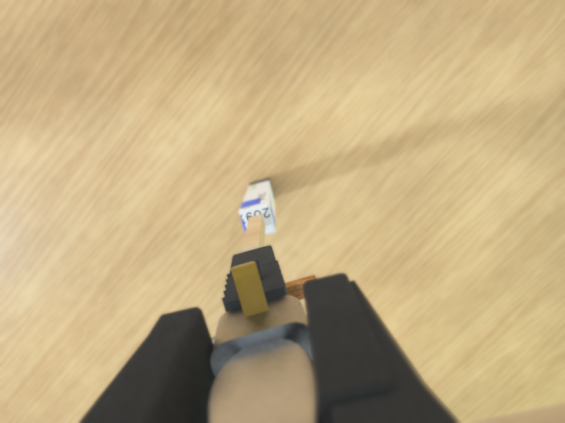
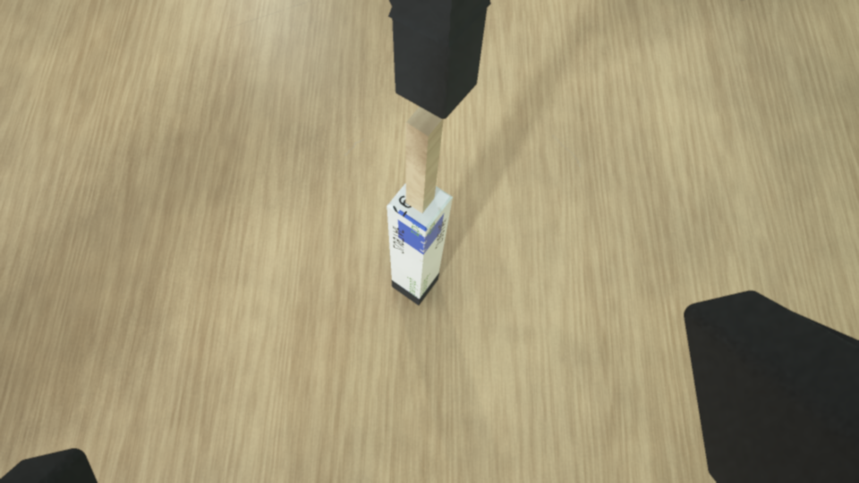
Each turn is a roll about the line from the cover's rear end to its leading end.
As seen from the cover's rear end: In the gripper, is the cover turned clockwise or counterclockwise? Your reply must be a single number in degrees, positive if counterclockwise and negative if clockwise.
0

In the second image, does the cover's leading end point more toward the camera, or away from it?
Away

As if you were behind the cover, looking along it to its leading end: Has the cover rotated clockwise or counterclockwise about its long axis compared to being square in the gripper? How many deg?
0°
